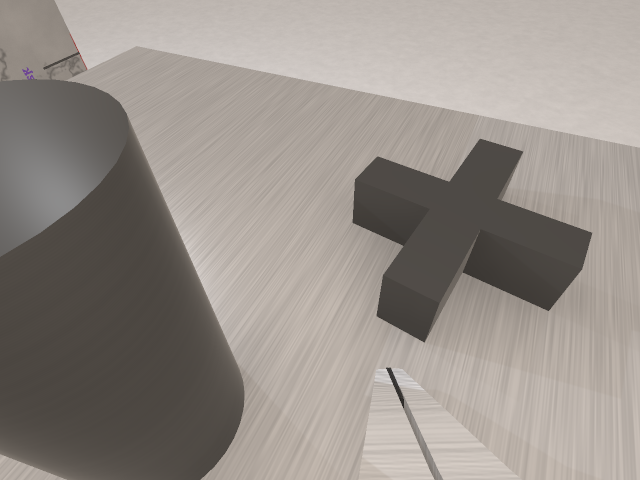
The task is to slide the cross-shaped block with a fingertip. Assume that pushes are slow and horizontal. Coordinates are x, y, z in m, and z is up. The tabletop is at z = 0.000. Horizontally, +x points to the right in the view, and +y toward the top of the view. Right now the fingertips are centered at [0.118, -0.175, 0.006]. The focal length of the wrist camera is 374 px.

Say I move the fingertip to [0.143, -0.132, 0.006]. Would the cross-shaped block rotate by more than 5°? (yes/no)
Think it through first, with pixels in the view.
The push goes from [388, 374] to [428, 286].
In the view, it goes mostly up.
The center of mass is at [455, 227]. Projected to the push's height, it's at [451, 240].
The push's line passes through the center of mass.
Pushing up, through the center of mass, slides it with almost no turn.
Answer: no

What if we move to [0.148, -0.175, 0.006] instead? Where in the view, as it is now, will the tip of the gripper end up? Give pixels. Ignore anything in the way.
[460, 374]

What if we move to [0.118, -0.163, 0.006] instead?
[384, 346]

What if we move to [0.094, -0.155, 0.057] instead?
[325, 256]

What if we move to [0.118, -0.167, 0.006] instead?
[385, 354]

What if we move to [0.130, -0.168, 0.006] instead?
[412, 357]
